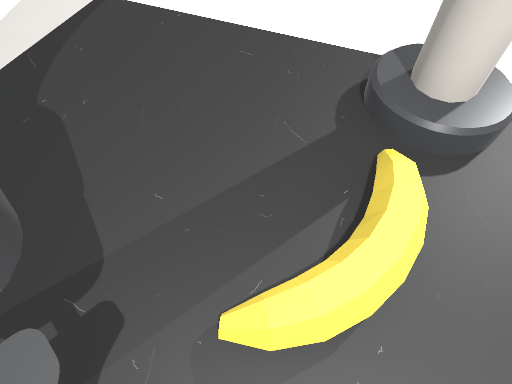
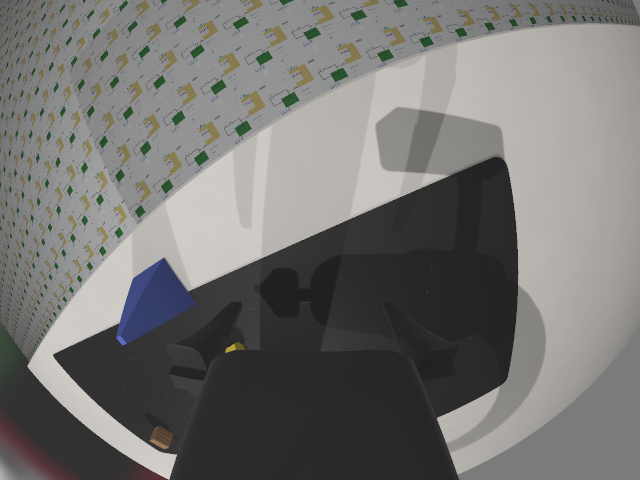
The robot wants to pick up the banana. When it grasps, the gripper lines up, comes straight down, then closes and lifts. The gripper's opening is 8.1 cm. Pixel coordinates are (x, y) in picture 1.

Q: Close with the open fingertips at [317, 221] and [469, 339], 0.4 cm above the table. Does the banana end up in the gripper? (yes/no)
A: yes
